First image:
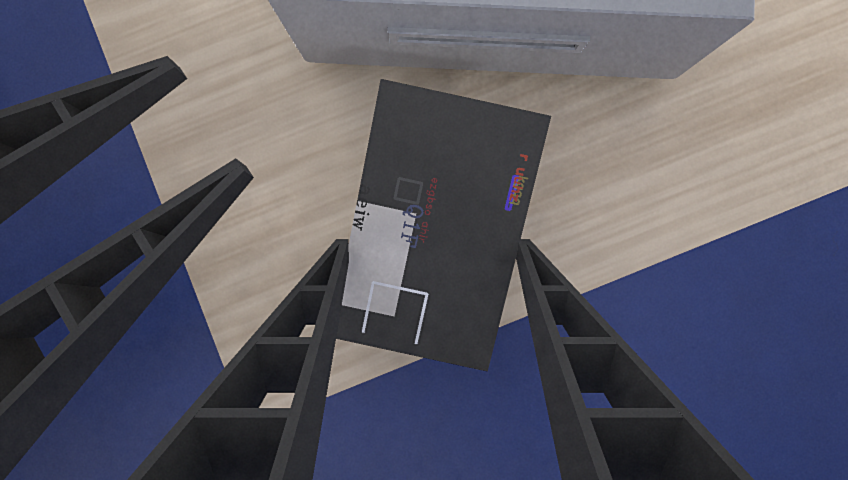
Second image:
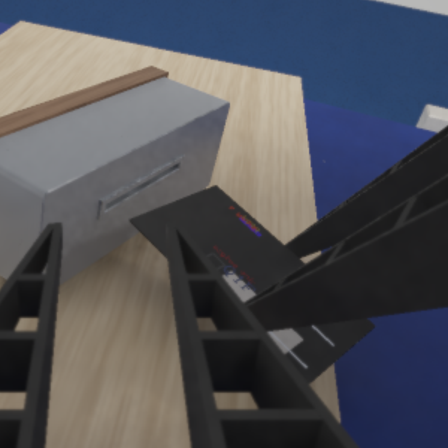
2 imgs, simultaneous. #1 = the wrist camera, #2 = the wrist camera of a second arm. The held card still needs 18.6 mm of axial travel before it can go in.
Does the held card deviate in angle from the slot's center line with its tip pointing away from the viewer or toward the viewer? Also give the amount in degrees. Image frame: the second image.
Away, 1°
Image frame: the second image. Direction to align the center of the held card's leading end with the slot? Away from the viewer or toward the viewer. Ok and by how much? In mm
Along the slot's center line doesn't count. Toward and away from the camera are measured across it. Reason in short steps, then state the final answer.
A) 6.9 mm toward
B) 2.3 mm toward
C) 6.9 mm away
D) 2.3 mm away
The second image: tip at (175, 201), slot at (145, 185)
The first image: tip at (466, 97), slot at (486, 43)
Let g be the gap along the axis, d the offset away from the second image's camera, and s the offset downward in the second image
s ≈ 0.4 mm
In the second image it looks 13.9 mm out along the axis: 0.9 g + 0.43 d = 13.9
In the first image it looks -5.6 mm across the axis (right is positive): 0.78 d - 0.62 s = -5.6
Solving: g = 18.7 mm, d = -6.9 mm
So: C
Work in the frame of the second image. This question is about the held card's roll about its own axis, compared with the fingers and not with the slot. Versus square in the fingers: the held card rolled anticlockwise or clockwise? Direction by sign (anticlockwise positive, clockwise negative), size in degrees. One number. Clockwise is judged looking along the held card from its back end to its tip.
2
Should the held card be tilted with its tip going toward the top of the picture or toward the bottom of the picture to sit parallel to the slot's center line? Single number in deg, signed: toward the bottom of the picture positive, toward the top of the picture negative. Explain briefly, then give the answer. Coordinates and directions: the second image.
Tip at (175, 201)
50 mm back along its center line: (264, 285)
If it were straight, that would be at (286, 256)
The difference has a component of 35.7 px toward the bottom of the picture
At about 2.67 px/mm, that's 35.7 / 2.67 = 13.4 mm
Its back end leans asin(13.4 / 50) = 16° that way, so its tip points toward the top of the picture
So: 16
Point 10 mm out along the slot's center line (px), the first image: (485, 74)
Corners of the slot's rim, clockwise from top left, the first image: (398, 37), (576, 45), (574, 49), (398, 41)
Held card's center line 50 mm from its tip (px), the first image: (431, 252)
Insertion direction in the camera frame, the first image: [0.05, -1.00, 0.04]
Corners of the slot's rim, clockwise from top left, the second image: (106, 205), (180, 163), (178, 168), (105, 211)
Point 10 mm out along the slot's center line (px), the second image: (164, 194)
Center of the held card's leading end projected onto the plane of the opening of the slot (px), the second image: (138, 183)
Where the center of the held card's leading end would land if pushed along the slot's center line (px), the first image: (468, 38)
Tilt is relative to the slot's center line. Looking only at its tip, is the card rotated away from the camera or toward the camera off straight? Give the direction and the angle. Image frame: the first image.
Toward the camera, 12°
